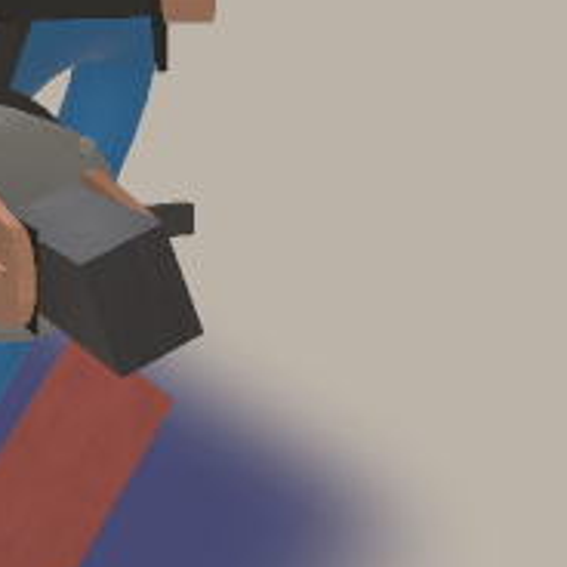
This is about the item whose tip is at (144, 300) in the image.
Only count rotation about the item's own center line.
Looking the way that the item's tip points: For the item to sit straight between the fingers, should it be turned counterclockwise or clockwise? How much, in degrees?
20° counterclockwise
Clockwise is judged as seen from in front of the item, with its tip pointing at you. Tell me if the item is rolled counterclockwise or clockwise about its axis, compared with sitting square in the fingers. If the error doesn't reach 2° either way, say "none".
Counterclockwise
